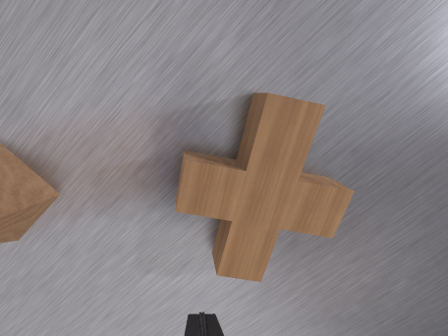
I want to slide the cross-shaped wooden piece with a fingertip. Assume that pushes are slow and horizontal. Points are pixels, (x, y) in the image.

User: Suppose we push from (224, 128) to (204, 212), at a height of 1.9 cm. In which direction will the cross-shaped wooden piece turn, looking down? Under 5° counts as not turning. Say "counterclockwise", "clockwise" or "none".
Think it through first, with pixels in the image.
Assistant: In the image, it goes mostly down.
The center of mass is at (257, 193).
The push's line passes left of the center of mass.
Pushing down, left of the center of mass, turns it counterclockwise.
Answer: counterclockwise
